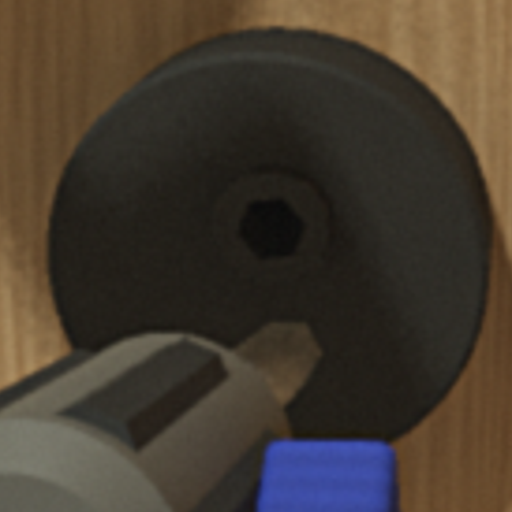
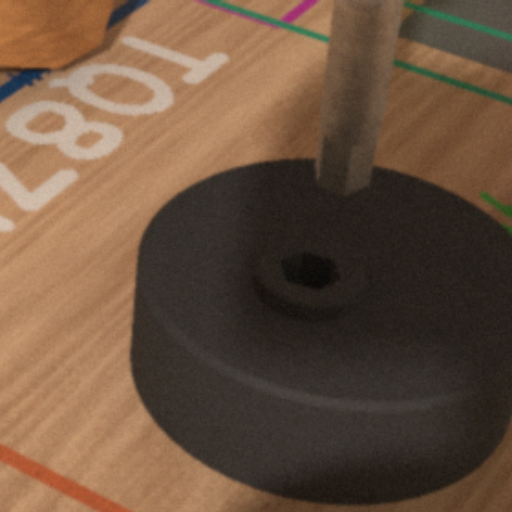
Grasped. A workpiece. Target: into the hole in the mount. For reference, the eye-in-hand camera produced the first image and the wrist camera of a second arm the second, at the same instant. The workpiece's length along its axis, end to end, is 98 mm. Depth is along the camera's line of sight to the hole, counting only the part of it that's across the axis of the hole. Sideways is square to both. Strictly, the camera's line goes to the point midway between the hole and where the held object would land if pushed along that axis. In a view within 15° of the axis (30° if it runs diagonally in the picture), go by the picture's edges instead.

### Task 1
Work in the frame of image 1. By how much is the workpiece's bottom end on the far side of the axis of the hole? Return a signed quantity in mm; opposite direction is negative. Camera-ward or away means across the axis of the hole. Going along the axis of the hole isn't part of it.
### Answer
11.6

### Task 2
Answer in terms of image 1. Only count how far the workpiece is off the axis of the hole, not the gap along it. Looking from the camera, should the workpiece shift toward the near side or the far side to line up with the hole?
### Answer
Near side

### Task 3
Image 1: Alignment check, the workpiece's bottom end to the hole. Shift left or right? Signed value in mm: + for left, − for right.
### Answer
8.8

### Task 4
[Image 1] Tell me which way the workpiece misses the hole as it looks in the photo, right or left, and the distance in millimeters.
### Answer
Right, 8.8 millimeters

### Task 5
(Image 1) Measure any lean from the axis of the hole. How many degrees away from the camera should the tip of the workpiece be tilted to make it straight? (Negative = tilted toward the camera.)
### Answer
-10°

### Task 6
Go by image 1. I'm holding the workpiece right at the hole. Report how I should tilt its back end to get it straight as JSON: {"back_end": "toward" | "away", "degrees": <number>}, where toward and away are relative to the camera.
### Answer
{"back_end": "away", "degrees": 10}

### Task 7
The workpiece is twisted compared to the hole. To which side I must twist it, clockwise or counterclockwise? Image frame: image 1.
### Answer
Counterclockwise

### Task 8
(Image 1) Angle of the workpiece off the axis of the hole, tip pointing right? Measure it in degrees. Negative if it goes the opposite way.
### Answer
7
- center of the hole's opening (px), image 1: (271, 229)
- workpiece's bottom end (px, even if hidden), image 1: (289, 350)
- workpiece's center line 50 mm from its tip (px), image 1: (193, 437)
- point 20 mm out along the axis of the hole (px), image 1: (243, 280)
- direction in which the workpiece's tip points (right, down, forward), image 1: [0.10, -0.13, 0.99]
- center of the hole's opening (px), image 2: (310, 270)
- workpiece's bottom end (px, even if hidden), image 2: (341, 177)
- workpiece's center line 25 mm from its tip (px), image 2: (363, 34)
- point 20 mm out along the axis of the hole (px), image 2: (334, 146)
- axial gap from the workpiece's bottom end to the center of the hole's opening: 6.8 mm
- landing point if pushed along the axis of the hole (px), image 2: (333, 216)
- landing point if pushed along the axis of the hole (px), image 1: (297, 331)
